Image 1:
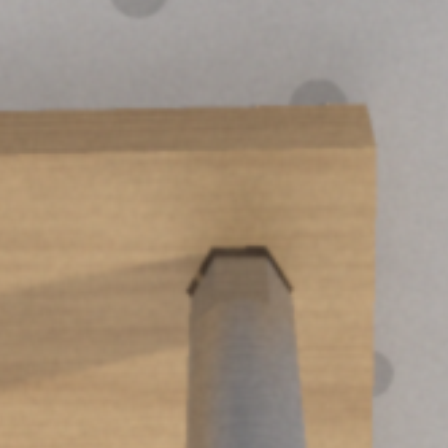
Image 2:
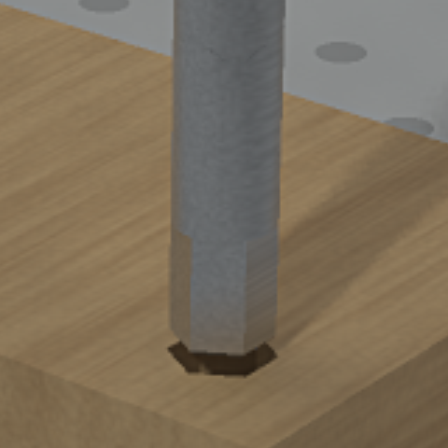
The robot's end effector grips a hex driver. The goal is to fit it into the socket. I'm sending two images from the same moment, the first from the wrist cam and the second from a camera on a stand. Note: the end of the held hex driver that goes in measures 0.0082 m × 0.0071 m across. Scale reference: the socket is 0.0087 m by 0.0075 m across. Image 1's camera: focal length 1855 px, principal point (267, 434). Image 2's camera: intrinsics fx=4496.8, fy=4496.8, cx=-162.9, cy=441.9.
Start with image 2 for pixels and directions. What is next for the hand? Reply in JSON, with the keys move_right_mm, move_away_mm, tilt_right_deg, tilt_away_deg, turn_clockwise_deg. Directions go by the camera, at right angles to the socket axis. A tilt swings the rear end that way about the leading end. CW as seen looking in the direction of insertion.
{"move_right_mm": 0.1, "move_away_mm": 0.1, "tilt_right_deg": 0, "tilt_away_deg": 0, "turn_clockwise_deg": 0}
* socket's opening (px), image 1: (239, 289)
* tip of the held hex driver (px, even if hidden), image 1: (241, 296)
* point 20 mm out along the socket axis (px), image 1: (242, 401)
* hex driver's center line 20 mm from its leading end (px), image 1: (244, 410)
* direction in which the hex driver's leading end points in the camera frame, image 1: [-0.02, -0.47, 0.88]
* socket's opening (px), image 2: (222, 352)
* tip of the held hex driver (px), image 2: (222, 337)
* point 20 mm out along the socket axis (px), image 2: (227, 113)
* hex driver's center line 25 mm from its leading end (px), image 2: (228, 35)
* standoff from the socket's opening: 0.0014 m
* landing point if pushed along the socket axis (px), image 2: (221, 353)
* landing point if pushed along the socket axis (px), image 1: (241, 289)
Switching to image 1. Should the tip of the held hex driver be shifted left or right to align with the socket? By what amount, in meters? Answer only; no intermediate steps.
left, 0.0001 m
